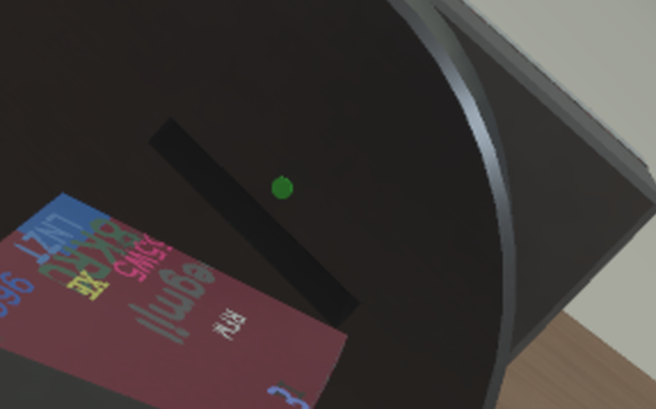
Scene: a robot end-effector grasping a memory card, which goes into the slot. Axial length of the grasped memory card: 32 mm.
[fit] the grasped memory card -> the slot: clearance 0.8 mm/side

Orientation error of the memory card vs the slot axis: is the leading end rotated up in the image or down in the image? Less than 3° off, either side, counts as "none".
up
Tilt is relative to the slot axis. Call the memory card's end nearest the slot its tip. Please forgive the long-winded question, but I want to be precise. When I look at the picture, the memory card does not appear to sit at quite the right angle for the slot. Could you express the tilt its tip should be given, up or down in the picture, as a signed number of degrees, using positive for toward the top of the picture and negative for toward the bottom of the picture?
-6.9°
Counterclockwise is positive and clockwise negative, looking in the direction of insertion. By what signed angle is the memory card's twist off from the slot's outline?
+21.0°
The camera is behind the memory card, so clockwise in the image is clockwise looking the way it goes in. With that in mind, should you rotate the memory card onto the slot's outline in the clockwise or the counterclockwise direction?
Rotate it in the clockwise direction.
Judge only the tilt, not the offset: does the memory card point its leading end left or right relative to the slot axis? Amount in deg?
right, 6.6°
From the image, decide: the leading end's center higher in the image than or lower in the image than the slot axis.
higher
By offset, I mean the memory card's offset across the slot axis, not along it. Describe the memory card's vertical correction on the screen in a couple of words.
Move it down
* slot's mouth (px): x=251, y=220
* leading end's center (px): x=196, y=272
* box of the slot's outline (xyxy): [147, 116, 361, 329]
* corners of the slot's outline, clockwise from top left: x=170, y=116, x=361, y=303, x=336, y=329, x=147, y=142
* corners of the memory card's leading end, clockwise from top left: x=63, y=192, x=348, y=334, x=338, y=359, x=55, y=215
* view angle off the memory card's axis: 27.0°
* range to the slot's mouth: 15.5 cm
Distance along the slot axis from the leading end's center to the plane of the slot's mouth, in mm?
Unclear from nearly end-on: about 28 to 44 mm. A look from the side would settle it.
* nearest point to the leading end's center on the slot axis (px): x=180, y=316
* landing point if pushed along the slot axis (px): x=264, y=187
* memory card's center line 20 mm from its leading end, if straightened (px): x=137, y=348
